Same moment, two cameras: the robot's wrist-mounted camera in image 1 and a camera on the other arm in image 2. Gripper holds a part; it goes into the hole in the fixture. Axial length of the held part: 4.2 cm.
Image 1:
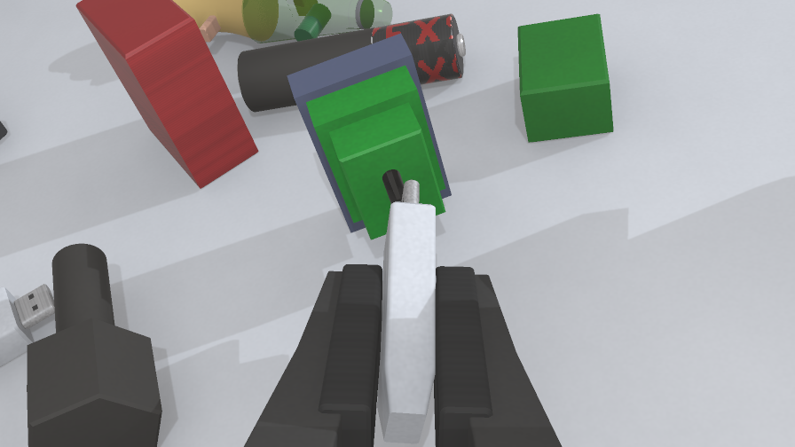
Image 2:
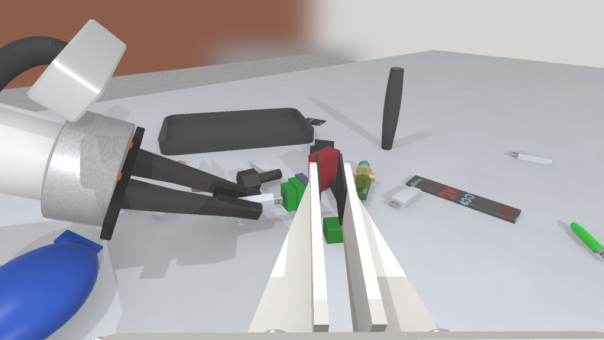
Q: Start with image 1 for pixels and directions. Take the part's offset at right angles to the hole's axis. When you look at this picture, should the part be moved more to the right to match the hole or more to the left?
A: left
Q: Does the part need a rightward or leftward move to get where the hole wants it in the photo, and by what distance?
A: Leftward, 1.9 mm
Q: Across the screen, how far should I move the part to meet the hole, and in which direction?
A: 1.9 mm to the left
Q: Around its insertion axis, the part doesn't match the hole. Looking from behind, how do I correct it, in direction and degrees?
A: Counter-clockwise by 19°
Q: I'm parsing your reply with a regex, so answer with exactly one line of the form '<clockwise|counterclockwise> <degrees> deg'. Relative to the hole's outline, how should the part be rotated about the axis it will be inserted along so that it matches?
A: counterclockwise 19 deg
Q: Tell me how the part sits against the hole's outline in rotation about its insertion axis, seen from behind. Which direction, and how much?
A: Clockwise, 19 degrees
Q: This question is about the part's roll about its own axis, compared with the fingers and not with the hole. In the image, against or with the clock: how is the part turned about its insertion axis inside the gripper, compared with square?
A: with the clock
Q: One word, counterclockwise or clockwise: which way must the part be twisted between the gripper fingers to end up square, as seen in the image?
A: counterclockwise
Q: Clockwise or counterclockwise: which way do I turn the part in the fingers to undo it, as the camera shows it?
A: counterclockwise
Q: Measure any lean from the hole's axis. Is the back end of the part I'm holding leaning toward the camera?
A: No.
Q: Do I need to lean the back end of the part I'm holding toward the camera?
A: Yes.
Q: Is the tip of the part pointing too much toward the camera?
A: Yes
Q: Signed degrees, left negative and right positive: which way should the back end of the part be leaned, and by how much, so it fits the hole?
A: +18°
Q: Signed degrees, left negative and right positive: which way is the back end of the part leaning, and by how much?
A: -18°
